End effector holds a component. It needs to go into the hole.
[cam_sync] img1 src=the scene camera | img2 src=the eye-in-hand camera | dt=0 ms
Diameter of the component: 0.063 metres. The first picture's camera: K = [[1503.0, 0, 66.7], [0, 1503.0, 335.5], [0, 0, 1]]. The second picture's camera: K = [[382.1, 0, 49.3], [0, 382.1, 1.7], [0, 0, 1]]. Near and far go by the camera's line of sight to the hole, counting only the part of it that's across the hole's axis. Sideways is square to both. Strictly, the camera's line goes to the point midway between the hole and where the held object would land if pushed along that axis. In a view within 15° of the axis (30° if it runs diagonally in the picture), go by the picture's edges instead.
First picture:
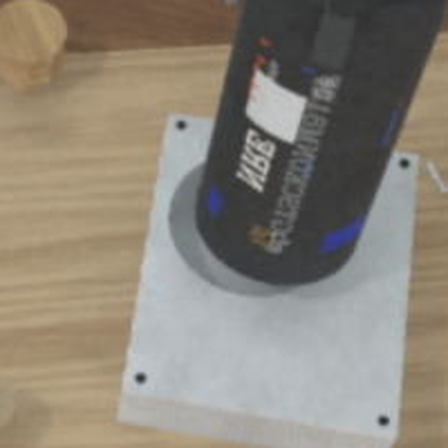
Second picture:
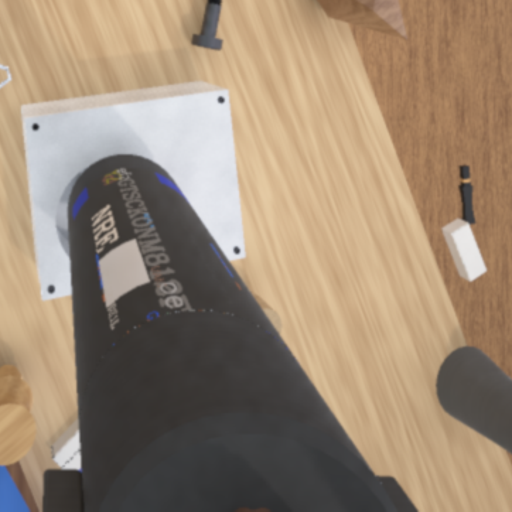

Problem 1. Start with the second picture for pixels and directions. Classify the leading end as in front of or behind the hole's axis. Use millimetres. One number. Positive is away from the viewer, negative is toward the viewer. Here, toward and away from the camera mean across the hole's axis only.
-5.2

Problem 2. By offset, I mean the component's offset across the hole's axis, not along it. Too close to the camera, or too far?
Too close.

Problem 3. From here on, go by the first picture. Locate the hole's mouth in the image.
[251, 222]

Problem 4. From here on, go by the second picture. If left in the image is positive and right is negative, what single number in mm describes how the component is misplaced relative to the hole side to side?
-7.8 mm

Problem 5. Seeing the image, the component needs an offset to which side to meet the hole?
The left

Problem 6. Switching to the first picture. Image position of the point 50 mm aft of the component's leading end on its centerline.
[303, 133]

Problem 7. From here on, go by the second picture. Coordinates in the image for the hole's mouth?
[112, 216]

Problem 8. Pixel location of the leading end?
[124, 210]

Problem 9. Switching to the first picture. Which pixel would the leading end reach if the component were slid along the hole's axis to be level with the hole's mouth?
[271, 236]

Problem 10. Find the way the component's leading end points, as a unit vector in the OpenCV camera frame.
[-0.08, 0.57, 0.82]

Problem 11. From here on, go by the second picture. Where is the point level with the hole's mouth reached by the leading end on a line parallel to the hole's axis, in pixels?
[118, 201]

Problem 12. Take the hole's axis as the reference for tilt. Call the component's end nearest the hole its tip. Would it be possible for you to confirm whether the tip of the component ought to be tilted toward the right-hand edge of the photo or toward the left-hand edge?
It ought to be tilted toward the left-hand edge.

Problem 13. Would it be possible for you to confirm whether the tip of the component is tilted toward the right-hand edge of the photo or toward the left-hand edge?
It is tilted toward the right-hand edge.

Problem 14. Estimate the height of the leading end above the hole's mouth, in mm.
10.3 mm

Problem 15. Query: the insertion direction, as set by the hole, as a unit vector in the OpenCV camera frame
[-0.15, 0.03, 0.99]

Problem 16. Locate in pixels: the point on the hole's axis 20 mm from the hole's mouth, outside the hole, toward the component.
[124, 237]

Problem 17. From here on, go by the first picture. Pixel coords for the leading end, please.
[275, 223]

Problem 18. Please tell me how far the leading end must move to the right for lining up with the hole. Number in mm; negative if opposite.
-8.8

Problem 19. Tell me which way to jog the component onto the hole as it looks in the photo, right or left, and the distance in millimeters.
Left, 8.8 millimeters
